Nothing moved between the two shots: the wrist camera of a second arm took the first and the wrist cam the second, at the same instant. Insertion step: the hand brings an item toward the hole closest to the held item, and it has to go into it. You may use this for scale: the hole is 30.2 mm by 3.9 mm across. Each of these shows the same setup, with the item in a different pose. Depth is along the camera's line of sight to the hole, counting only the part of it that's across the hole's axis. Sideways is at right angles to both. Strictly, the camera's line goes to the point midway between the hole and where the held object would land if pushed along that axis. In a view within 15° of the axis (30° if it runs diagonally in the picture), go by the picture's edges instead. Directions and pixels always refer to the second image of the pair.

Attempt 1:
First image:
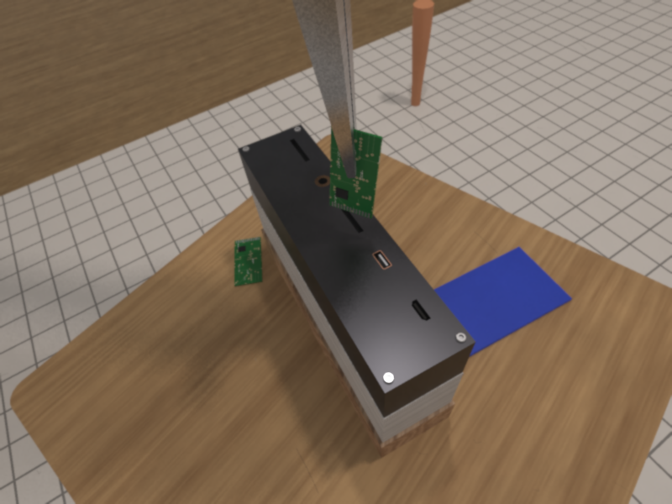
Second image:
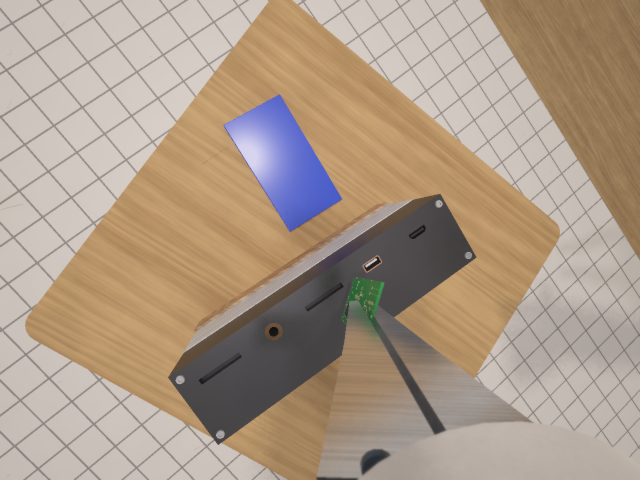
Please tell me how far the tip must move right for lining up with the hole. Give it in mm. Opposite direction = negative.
-11.9

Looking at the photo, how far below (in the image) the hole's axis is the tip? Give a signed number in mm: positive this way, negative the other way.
-2.2

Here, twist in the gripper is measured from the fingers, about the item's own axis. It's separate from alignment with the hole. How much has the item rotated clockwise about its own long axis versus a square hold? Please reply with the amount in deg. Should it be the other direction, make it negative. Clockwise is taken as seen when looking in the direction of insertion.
15

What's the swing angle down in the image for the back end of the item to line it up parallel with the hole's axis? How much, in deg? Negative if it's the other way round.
6

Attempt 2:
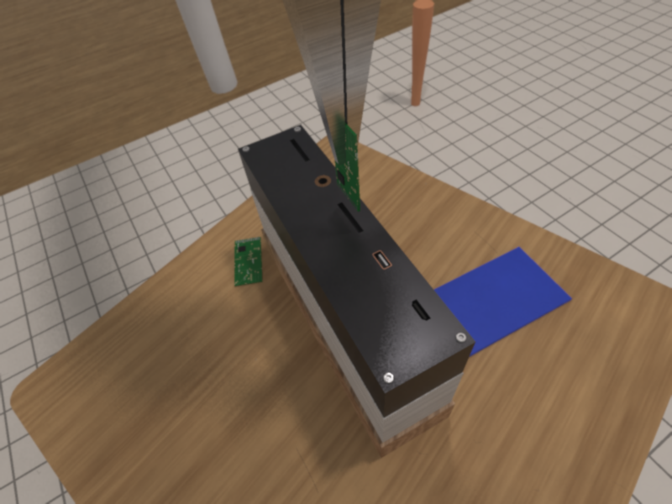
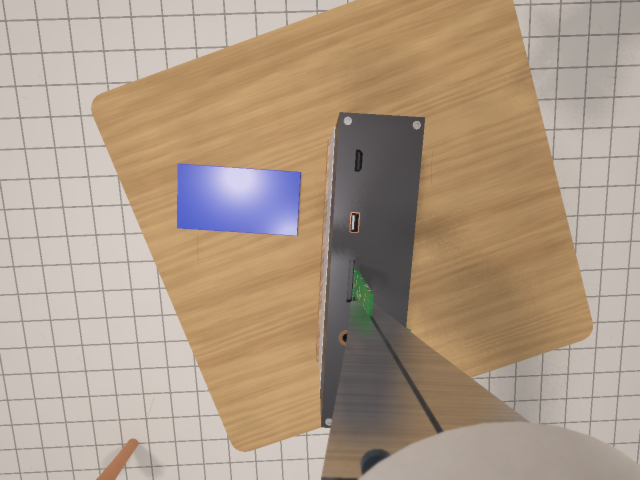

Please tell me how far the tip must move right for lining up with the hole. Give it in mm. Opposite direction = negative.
0.0

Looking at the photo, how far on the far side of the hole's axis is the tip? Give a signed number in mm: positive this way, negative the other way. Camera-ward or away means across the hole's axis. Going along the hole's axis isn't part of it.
0.0

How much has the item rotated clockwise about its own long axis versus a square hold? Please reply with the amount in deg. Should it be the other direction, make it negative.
0

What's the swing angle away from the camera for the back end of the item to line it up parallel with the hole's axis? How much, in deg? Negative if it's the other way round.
0

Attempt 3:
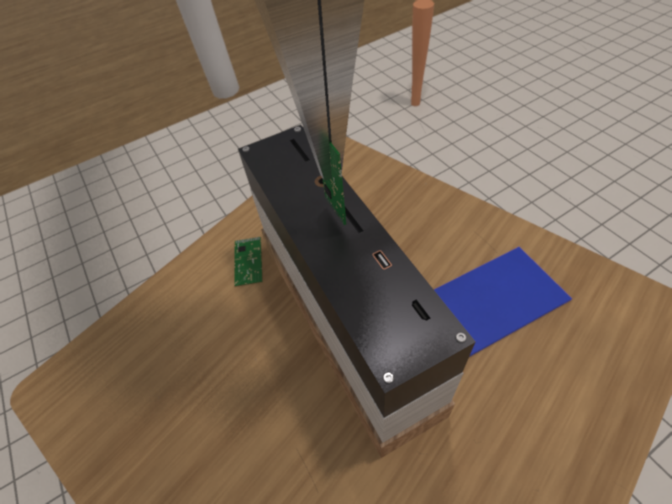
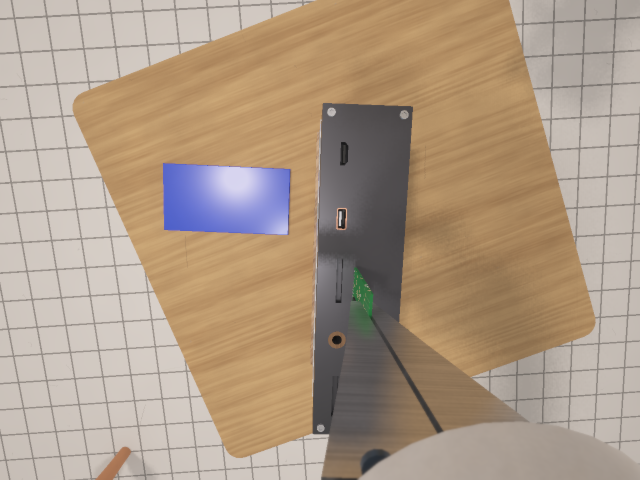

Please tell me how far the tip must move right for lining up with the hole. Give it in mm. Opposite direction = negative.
-7.1

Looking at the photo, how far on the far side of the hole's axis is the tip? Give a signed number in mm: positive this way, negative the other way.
5.9

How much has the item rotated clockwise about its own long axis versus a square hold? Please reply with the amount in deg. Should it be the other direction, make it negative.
0

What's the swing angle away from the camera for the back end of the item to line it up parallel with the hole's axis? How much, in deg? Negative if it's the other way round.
0

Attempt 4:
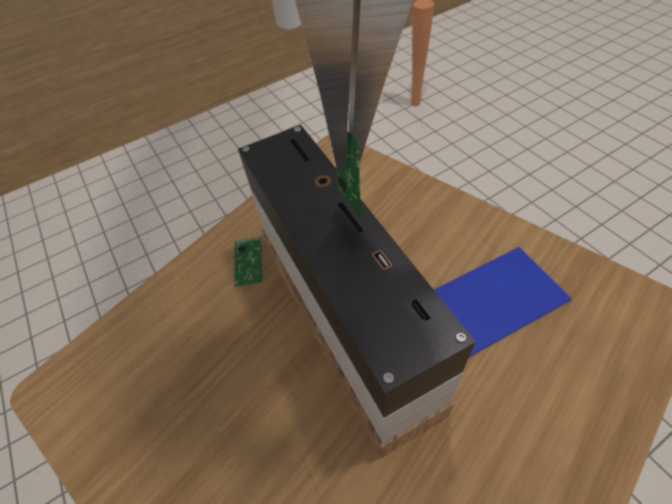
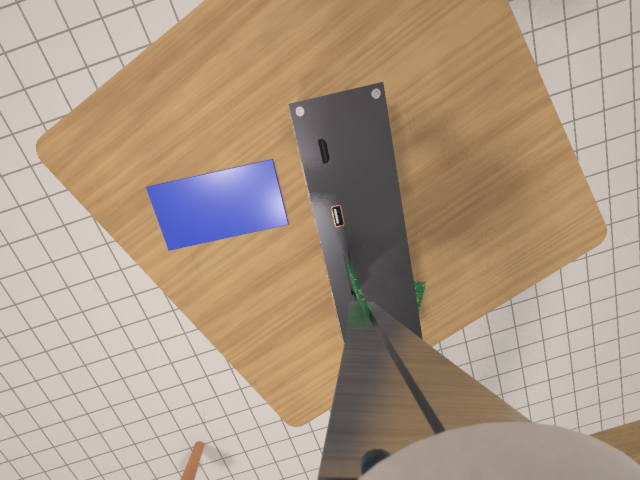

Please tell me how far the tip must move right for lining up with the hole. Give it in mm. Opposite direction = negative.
0.1

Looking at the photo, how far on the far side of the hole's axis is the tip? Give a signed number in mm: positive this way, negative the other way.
-0.2

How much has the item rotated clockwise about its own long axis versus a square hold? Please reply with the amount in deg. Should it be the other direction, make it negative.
-16

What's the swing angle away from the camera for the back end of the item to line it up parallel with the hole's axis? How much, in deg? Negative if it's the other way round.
0
